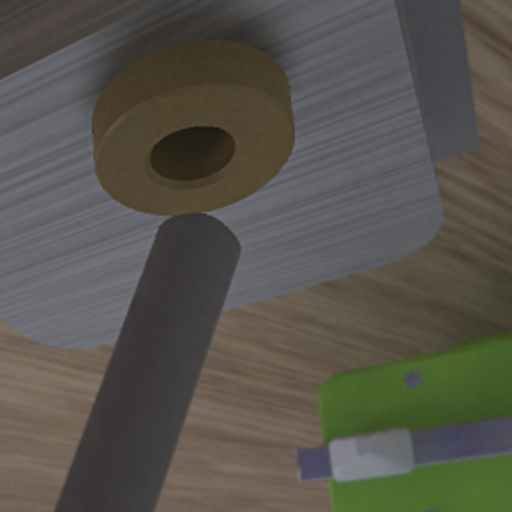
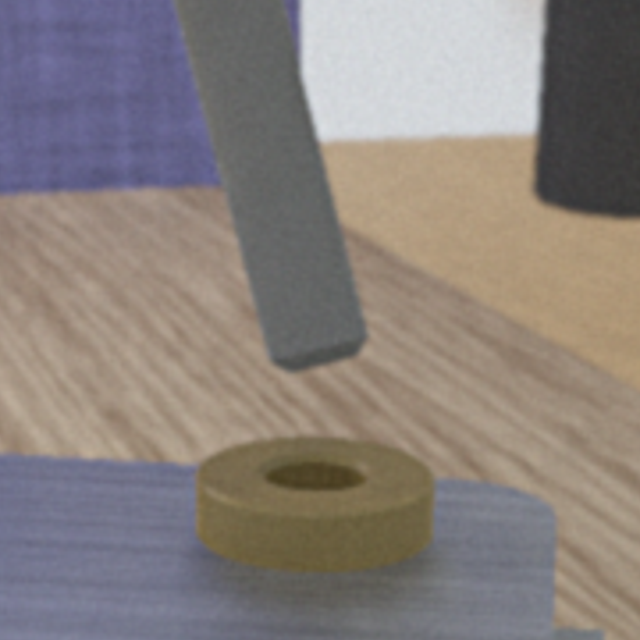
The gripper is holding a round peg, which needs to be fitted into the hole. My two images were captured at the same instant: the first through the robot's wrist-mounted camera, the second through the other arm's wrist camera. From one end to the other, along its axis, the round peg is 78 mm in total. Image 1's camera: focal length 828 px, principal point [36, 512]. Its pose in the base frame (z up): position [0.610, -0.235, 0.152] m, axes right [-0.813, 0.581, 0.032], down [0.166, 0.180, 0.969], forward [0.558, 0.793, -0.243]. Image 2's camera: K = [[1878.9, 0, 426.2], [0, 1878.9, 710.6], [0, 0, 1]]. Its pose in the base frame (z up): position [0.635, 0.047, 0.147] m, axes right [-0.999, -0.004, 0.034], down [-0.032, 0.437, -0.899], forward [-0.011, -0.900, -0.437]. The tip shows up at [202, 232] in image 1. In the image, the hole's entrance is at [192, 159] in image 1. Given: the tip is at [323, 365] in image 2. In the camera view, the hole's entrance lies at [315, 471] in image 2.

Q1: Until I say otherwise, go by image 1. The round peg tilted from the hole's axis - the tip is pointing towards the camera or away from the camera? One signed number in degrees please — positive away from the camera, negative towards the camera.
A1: 8
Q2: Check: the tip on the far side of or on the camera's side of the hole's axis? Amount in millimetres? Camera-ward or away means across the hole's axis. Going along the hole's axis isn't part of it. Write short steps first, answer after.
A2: Image 1: tip at [202, 232], hole at [192, 159]
Image 2: tip at [323, 365], hole at [315, 471]
Let g be the gap along the axis, d the offset away from image 1's camera, and s the offset to the right in image 1
s ≈ 0.3 mm
In image 1 it looks 8.7 mm out along the axis: 0.81 g + 0.59 d = 8.7
In image 2 it looks 11.0 mm out along the axis: 0.95 g - 0.29 d - 0.14 s = 11.0
Solving: g = 11.4 mm, d = -0.9 mm
Final answer: camera's side, 0.9 mm
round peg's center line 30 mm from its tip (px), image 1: [128, 442]
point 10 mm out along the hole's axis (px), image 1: [199, 227]
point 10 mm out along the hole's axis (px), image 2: [316, 380]
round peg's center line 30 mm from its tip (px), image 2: [247, 74]
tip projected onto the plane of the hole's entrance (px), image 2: [322, 469]
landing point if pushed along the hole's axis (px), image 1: [195, 154]
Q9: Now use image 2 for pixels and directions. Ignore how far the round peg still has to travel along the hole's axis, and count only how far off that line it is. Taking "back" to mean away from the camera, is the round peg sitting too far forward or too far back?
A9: too far back
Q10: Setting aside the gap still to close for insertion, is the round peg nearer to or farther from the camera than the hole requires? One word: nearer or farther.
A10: farther
